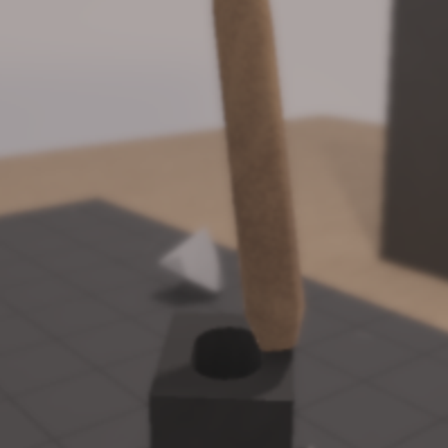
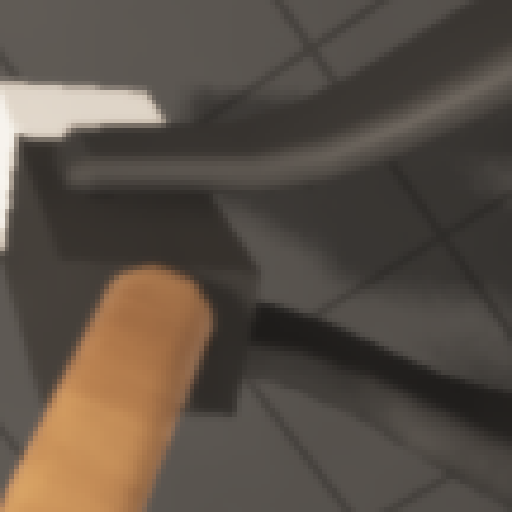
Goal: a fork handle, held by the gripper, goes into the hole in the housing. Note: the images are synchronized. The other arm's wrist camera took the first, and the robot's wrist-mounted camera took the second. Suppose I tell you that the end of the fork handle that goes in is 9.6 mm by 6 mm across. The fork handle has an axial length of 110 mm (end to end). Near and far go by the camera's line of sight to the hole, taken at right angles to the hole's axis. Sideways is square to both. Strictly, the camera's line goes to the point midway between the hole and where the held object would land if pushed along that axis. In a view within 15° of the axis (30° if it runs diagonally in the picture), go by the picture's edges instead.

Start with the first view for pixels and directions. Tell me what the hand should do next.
Tilt the fork handle's rear end 7° to the right and 22° toward the viewer, pivoting on its leading end. Roll it 10° anticlockwise, as seen from its rear end. Move the fork handle 5.7 mm to the left and 0.8 mm away from the viewer. Then push it straight in.
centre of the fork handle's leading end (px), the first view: (279, 346)
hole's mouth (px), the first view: (227, 351)
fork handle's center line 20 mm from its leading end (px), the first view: (259, 165)
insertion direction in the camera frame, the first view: [-0.01, 0.93, 0.36]
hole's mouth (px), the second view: (149, 339)
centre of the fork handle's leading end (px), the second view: (167, 288)
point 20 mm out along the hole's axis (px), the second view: (196, 447)
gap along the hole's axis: 1.2 mm
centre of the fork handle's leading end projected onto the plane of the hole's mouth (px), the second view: (164, 283)
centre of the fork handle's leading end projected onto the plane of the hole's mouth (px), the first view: (279, 356)
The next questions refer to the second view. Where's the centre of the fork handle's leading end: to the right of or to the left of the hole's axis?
right
